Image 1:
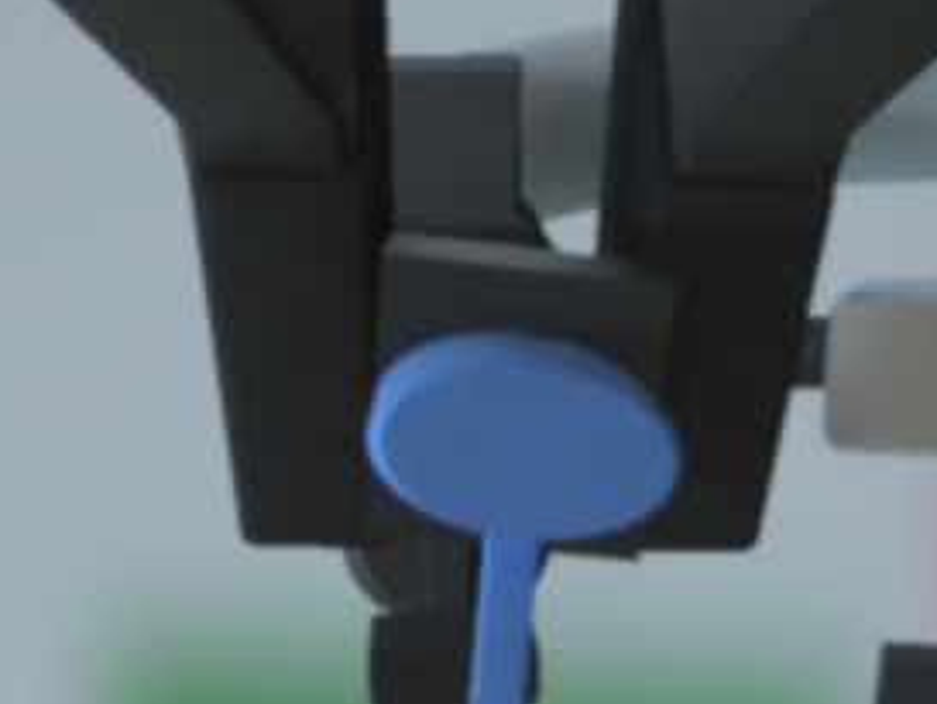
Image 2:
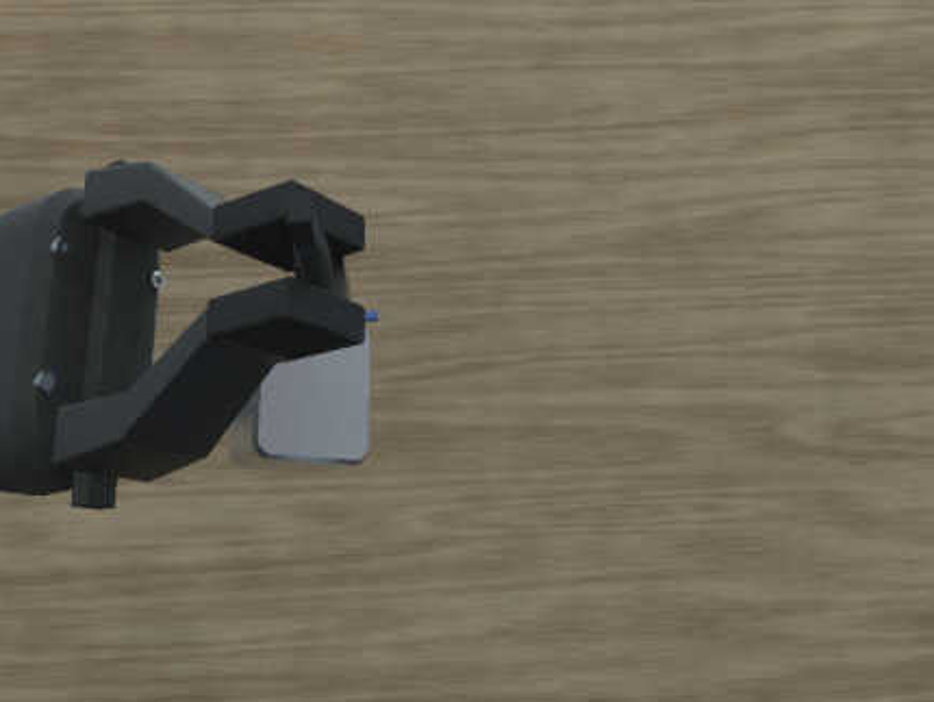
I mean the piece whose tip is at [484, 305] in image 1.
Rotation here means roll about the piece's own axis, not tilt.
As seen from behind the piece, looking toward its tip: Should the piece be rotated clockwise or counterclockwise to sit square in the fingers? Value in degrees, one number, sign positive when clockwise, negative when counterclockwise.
-5

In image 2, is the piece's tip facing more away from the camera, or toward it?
Toward
